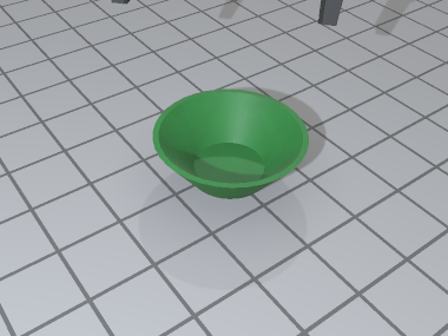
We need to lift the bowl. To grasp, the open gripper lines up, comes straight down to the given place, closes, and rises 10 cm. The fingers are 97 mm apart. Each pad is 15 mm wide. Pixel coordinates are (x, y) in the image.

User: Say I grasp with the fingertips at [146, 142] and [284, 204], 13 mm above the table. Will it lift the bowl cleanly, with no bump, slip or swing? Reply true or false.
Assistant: true
